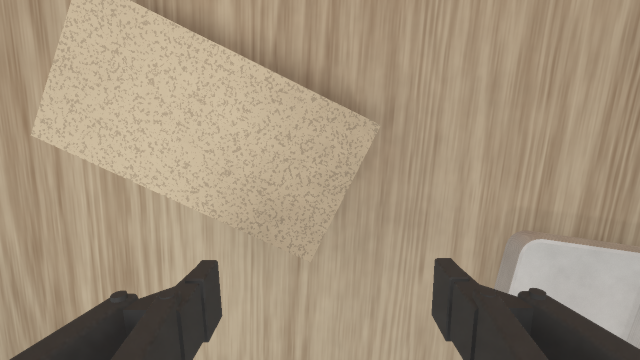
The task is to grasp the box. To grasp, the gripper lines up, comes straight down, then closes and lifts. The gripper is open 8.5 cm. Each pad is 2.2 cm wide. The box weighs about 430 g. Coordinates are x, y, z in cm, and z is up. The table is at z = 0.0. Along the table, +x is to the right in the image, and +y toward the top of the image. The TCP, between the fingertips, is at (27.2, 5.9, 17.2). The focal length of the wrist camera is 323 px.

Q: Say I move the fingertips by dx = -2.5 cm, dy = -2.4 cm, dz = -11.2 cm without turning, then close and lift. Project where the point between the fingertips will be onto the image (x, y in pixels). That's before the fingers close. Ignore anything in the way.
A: (292, 239)

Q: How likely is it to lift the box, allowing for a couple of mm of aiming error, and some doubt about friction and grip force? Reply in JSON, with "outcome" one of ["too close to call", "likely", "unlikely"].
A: {"outcome": "unlikely"}
